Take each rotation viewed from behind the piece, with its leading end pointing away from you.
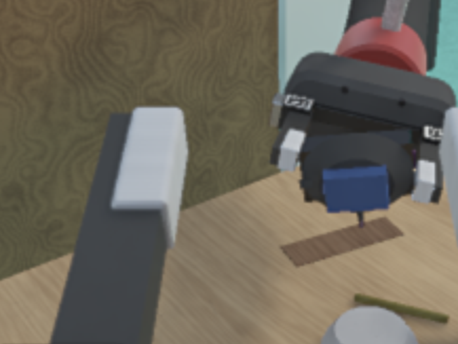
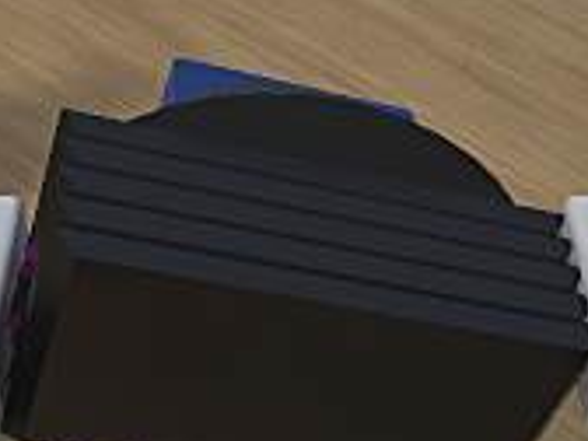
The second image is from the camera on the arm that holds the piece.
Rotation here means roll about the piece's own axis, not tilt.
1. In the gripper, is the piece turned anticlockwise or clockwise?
clockwise
